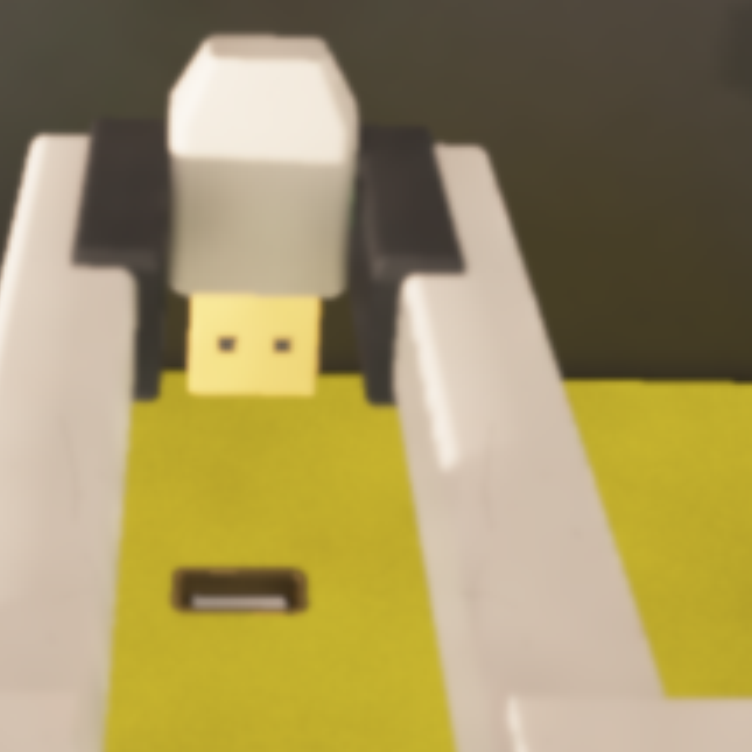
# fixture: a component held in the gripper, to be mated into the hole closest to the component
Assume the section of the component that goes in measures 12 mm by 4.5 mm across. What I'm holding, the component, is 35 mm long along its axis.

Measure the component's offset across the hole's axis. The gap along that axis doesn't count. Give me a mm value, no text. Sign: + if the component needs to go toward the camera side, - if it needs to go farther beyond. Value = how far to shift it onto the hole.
-6
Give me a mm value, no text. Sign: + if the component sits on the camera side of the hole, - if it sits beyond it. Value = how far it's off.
6
